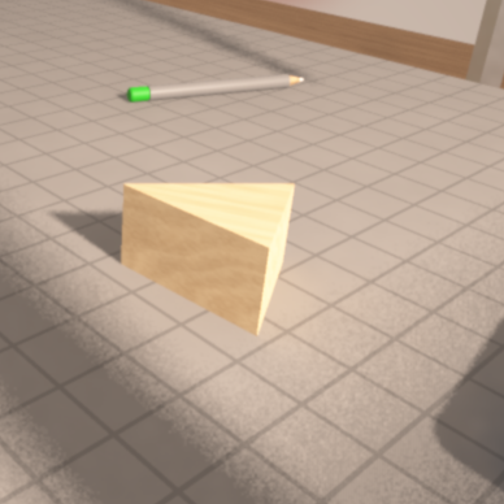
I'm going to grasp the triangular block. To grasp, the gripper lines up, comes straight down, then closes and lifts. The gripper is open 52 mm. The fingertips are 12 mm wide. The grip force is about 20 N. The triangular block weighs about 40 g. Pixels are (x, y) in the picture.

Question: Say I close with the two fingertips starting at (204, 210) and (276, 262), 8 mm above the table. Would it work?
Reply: No.
